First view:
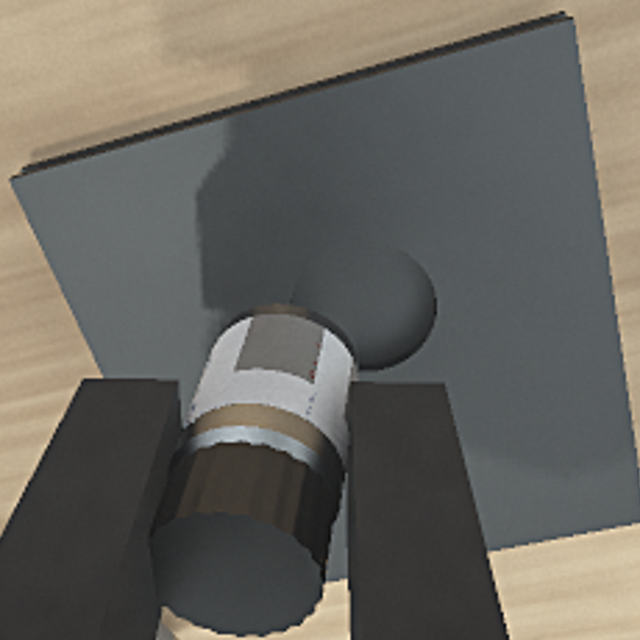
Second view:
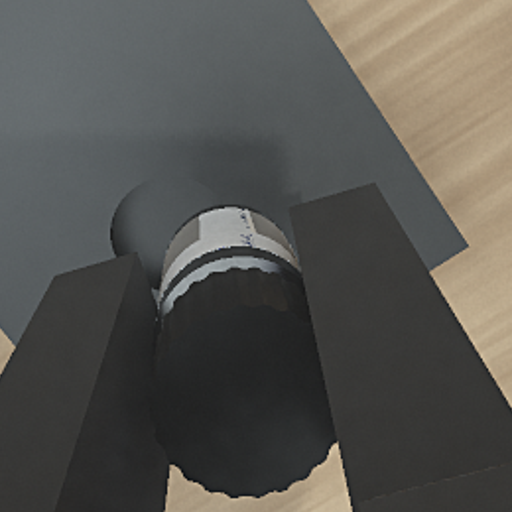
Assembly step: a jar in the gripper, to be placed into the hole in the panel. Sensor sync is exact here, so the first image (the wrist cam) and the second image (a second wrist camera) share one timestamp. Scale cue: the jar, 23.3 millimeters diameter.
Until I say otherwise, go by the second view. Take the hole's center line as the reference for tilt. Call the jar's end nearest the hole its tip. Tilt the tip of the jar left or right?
Right

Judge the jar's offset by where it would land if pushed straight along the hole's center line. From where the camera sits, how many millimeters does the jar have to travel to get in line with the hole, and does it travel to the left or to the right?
11.7 mm, to the left

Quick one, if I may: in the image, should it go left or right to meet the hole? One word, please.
left

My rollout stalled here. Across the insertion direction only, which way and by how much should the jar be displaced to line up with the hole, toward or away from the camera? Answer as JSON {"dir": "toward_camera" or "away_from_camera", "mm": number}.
{"dir": "away_from_camera", "mm": 4.0}

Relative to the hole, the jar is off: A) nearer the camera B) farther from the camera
A

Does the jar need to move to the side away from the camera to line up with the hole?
Yes

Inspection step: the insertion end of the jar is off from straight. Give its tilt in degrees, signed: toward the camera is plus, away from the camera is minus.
-7°
